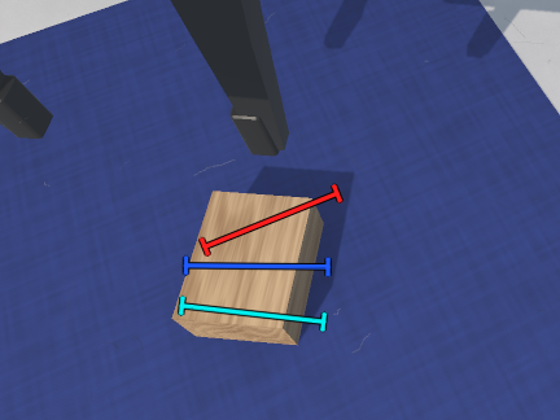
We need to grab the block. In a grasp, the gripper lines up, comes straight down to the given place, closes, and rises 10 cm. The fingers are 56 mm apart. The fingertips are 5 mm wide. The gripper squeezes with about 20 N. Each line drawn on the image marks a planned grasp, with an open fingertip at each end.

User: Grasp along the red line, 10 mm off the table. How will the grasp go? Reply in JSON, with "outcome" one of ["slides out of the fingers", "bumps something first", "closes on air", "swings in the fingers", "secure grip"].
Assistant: {"outcome": "slides out of the fingers"}
